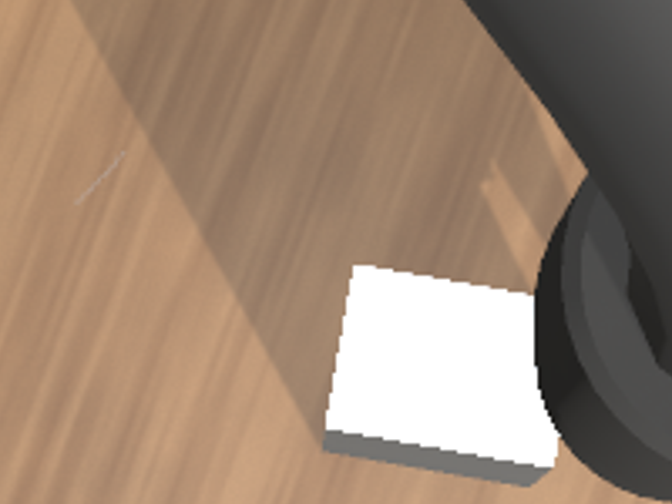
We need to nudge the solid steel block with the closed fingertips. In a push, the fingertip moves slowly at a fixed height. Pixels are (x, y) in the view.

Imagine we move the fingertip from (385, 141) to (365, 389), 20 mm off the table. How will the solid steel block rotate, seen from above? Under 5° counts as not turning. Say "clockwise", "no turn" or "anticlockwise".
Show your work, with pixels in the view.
In the view, it goes mostly down.
The center of mass is at (445, 381). Projected to the push's height, it's at (443, 385).
The push's line passes left of the center of mass.
Pushing down, left of the center of mass, turns it counterclockwise.
Answer: anticlockwise
